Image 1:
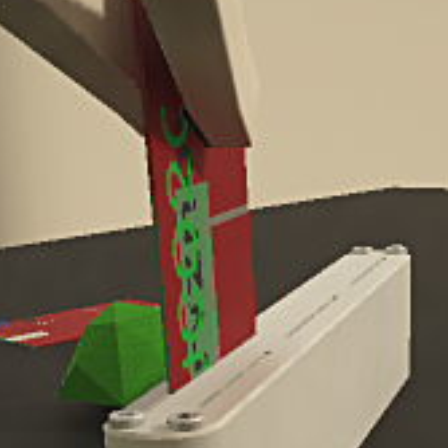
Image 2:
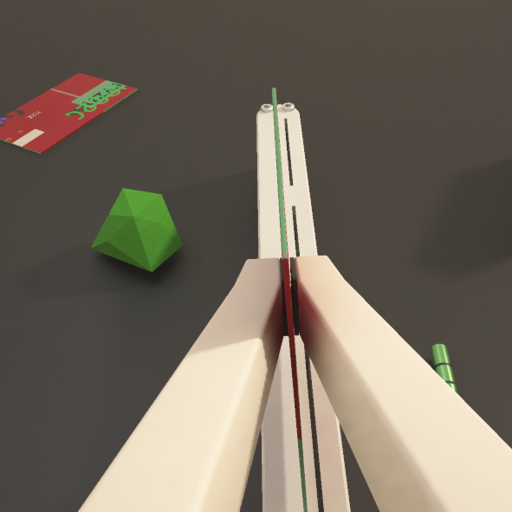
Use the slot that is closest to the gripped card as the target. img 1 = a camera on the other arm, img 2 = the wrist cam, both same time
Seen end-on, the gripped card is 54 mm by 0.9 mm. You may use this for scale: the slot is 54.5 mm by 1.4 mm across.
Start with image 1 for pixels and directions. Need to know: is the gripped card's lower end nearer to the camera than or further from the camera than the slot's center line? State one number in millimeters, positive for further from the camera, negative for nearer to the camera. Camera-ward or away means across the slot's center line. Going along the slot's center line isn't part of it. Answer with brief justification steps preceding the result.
Image 1: lower end at (216, 362), slot at (230, 381)
Image 2: lower end at (298, 410), slot at (313, 427)
Let g be the gap along the axis, d the offset away from image 1's camera, and s the offset to the right in image 1
s ≈ -2.6 mm
In image 1 it looks 4.0 mm out along the axis: 0.97 g + 0.23 d = 4.0
In image 2 it looks 4.3 mm out along the axis: 0.49 g + 0.8 d + 0.34 s = 4.3
Solving: g = 3.0 mm, d = 4.6 mm
So: 4.6

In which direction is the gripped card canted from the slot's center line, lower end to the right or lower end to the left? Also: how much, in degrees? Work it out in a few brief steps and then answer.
Lower end at (216, 362)
30 mm back along its center line: (204, 203)
If it were straight, that would be at (208, 203)
The difference has a component of 3.8 px to the left
At about 5.32 px/mm, that's 3.8 / 5.32 = 0.7 mm
Its tail end leans asin(0.7 / 30) = 1° that way, so its lower end points to the right
So: right, 1°

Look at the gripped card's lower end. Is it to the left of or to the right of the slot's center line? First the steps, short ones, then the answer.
Lower end at (216, 362), slot at (230, 381)
Gap along the axis ≈ 3.0 mm
Pushed straight in, it lands at (217, 376)
Its miss has a component of 13.2 px to the left
Scale that way ≈ 5.09 px/mm
Offset = 13.2 / 5.09 = 2.6 mm
So: left

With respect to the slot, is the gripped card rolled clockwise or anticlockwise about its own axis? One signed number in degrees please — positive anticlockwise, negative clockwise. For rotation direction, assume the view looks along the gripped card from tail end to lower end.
0
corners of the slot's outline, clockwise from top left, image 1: (183, 417), (264, 352), (270, 352), (190, 417)
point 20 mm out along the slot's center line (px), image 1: (226, 277)
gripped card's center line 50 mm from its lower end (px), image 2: (288, 287)
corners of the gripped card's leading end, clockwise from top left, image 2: (291, 334), (294, 334), (307, 507), (303, 507)
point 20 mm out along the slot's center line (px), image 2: (313, 385)
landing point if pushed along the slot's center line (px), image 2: (298, 416)

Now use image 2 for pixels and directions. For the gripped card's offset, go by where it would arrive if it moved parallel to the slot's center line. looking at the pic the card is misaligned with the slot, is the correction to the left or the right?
to the right
